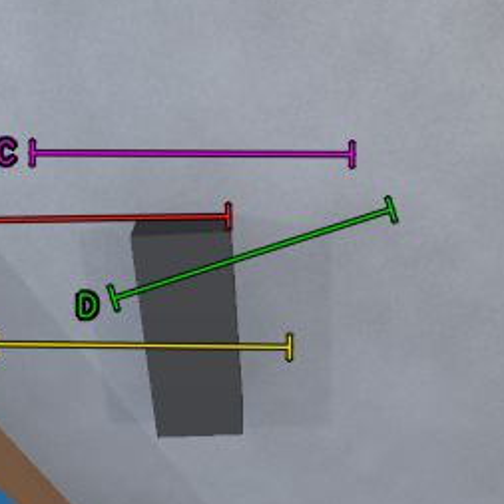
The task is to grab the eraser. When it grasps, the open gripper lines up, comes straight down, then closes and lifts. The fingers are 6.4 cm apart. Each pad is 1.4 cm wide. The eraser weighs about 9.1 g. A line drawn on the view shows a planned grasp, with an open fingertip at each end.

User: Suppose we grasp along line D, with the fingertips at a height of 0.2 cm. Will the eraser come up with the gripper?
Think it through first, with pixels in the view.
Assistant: Open fingertips: (113, 298) and (391, 209)
Way in: clear.
The fingers overlap it by 0.9 cm from their tips.
Width at the pads: 2.5 cm
Once gripped, the pads press on it about 20° from head-on.
Weight: about 9.1 g
Center of mass: (192, 330), 1.2 cm horizontally from the middle of where it's gripped
The pads can hold that.
Answer: Yes
